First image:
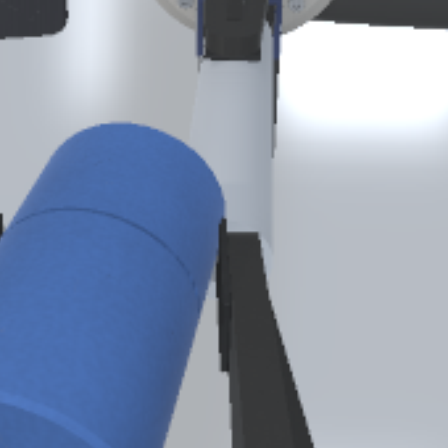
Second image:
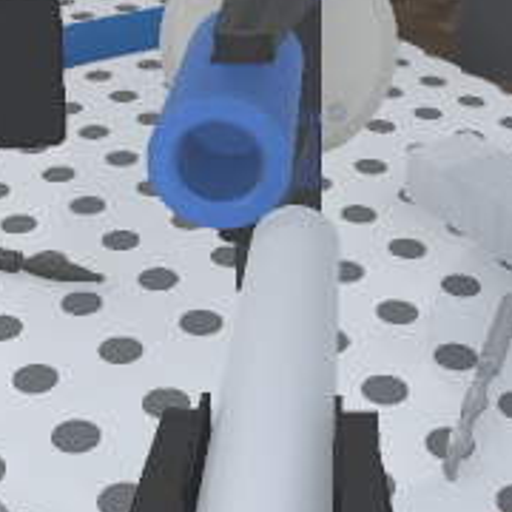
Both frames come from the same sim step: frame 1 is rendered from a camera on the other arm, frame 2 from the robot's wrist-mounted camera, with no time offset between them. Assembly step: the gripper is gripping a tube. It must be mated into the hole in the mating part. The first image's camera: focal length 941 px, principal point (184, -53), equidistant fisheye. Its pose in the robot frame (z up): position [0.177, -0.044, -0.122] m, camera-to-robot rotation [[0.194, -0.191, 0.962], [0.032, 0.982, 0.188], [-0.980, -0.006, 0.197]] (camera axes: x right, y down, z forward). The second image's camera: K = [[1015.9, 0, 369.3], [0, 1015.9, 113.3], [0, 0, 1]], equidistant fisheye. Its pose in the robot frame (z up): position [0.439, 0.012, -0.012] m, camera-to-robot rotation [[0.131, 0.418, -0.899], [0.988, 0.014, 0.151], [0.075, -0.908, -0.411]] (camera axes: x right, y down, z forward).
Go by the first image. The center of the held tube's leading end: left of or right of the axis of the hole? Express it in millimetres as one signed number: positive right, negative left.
+14.1
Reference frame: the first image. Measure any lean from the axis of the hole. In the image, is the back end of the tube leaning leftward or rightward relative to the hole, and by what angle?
Leftward, 6°
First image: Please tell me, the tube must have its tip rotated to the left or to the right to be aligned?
To the left.
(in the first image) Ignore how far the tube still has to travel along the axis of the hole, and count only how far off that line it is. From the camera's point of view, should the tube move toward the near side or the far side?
Toward the near side.
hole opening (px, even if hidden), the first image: (132, 203)
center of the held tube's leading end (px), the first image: (221, 261)
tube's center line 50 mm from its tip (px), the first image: (234, 103)
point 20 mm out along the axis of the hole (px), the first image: (163, 133)
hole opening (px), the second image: (218, 166)
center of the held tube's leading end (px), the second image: (295, 245)
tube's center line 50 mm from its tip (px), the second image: (275, 419)
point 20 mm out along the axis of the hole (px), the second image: (203, 226)
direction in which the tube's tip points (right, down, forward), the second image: [-0.02, -0.31, 0.95]
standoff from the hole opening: 7.0 mm
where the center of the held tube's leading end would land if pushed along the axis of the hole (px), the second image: (297, 224)
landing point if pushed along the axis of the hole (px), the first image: (213, 290)
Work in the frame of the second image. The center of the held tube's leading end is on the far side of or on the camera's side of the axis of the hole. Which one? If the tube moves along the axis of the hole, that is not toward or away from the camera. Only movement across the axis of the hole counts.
far side
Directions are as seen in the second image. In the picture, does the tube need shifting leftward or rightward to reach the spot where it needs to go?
It needs shifting leftward.
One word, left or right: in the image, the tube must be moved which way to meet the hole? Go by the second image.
left
